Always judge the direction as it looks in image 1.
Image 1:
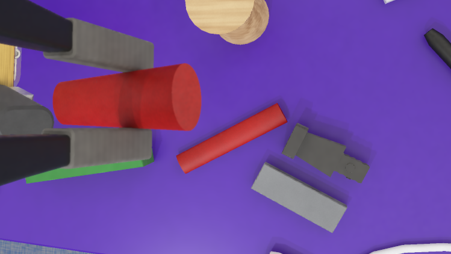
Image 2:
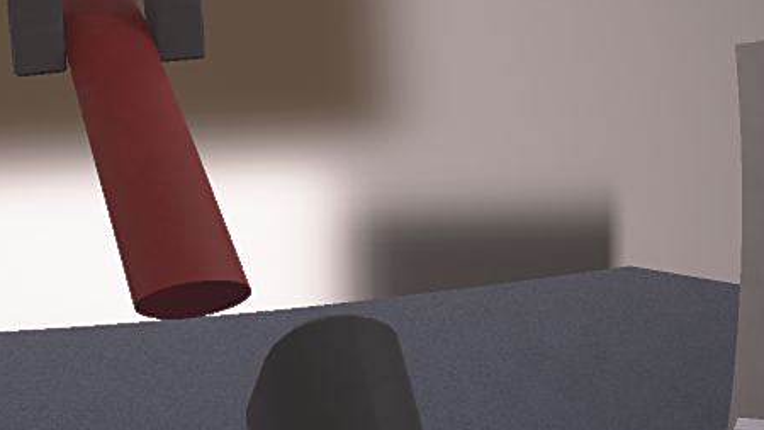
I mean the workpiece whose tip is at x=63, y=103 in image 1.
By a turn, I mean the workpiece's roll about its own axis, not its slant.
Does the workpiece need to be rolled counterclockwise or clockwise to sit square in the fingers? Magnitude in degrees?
clockwise, 6°

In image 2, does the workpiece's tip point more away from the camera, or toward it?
toward
